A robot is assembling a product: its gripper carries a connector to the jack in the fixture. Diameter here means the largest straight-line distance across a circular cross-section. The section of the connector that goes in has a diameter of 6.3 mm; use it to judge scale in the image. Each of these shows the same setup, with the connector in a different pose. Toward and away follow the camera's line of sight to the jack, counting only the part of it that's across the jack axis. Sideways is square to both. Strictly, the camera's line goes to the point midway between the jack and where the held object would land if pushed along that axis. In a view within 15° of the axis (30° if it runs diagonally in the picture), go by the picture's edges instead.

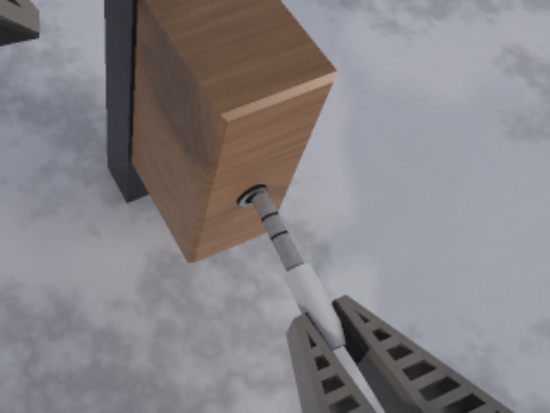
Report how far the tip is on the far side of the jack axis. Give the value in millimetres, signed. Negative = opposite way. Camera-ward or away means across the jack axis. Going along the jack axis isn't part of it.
-0.6

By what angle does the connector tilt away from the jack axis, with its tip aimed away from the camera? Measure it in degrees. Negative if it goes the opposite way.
-2

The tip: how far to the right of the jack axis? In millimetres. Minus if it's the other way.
2.0

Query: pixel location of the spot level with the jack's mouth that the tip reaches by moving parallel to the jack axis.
(257, 194)

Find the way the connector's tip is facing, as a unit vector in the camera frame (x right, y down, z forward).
[-0.34, -0.85, 0.41]

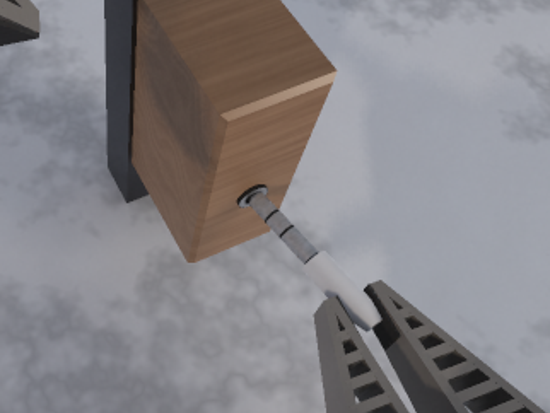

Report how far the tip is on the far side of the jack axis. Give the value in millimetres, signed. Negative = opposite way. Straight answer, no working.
-1.3

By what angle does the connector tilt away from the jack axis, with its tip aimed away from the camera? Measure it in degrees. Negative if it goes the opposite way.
-5

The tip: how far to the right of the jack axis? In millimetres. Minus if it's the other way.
0.4

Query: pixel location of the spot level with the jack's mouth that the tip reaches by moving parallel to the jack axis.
(253, 195)

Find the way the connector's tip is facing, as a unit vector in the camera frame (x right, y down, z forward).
[-0.57, -0.71, 0.41]

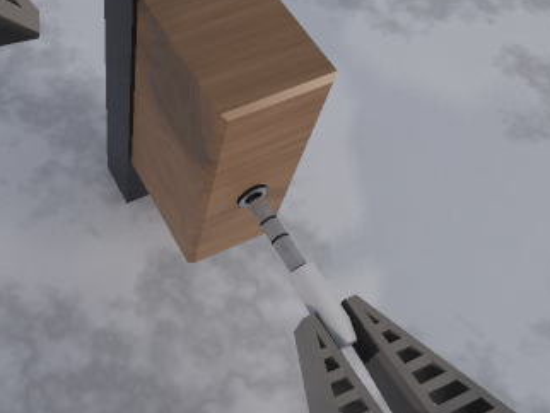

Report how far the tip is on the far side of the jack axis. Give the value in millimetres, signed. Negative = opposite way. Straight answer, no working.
0.0

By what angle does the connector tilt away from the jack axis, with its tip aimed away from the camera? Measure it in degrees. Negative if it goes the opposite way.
0

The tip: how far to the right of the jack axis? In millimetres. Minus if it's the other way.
0.0

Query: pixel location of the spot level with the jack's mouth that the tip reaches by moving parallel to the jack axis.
(253, 197)

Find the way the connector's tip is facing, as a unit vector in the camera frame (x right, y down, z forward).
[-0.40, -0.79, 0.46]
